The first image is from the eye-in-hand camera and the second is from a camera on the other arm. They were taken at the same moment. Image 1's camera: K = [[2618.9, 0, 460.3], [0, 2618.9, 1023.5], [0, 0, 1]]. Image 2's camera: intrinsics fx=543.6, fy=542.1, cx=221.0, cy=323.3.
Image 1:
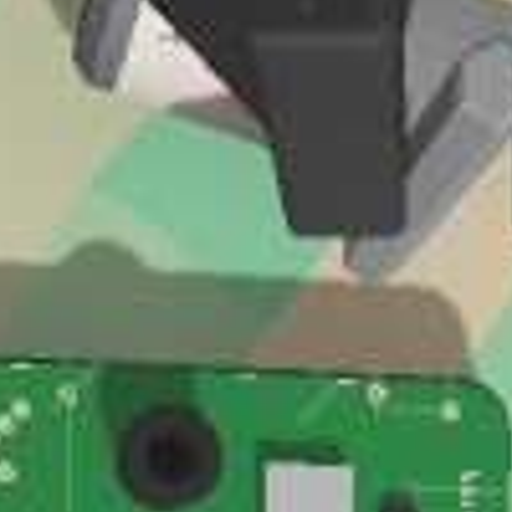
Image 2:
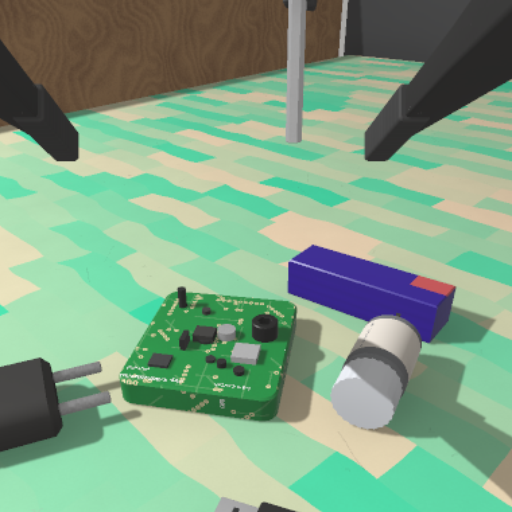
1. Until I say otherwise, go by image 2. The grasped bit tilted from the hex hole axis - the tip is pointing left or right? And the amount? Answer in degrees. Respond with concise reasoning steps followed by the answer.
Tip at (293, 142)
30 mm back along its center line: (296, 33)
If it were straight, that would be at (297, 33)
The difference has a component of 0.7 px left
At about 3.56 px/mm, that's 0.7 / 3.56 = 0.2 mm
Its tail end leans asin(0.2 / 30) = 0° that way
Final answer: 0°
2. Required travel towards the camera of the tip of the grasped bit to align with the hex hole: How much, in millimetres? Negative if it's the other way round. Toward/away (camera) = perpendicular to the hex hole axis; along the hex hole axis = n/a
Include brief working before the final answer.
Tip at (293, 142), hex hole at (264, 320)
Gap along the axis ≈ 71.5 mm
Pushed straight in, it lands at (286, 330)
Its miss has a component of 9.1 px closer to the camera
Scale that way ≈ 1.43 px/mm
Offset = 9.1 / 1.43 = 6.4 mm
Final answer: -6.4
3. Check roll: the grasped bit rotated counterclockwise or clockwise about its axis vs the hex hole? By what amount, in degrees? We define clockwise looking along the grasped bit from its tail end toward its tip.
0°
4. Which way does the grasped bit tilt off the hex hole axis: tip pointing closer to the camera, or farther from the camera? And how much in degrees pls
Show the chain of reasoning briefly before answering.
If it were straight, the grasped bit would be seen about 74° from end-on
It's seen about 81° from end-on
Its tail end leans 81 - 74 = 7° farther from the camera, so its tip points closer to the camera
Final answer: 7° closer
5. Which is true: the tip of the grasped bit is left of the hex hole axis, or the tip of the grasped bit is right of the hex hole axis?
right
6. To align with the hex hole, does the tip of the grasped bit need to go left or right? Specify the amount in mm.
8.5 mm left
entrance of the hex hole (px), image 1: (173, 455)
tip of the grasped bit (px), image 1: (371, 253)
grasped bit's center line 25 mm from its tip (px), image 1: (411, 199)
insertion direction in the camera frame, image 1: [-0.25, -0.12, 0.96]
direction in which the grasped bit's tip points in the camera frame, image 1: [-0.14, -0.14, 0.98]
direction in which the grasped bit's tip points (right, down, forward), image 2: [0.03, 0.88, 0.47]
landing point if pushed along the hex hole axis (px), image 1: (222, 366)
